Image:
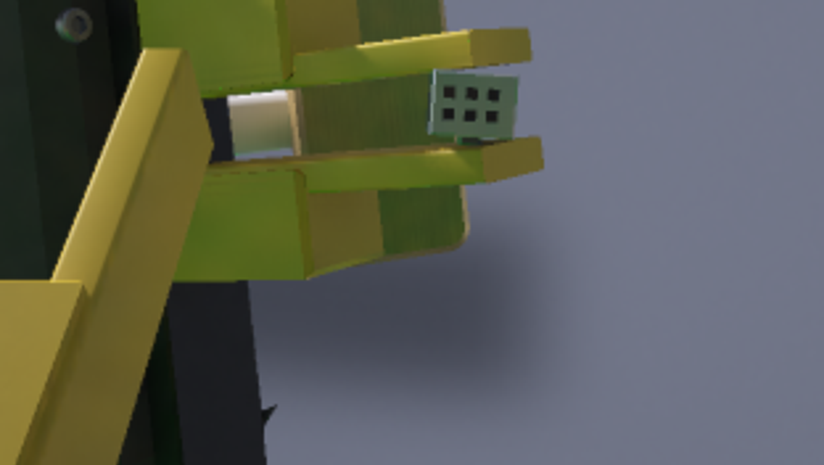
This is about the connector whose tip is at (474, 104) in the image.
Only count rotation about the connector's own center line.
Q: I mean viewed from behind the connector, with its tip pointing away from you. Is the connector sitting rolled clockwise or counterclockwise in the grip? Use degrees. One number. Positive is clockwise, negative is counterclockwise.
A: -10
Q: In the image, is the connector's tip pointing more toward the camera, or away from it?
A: Toward
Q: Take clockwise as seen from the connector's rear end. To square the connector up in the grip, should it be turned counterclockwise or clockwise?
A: Clockwise
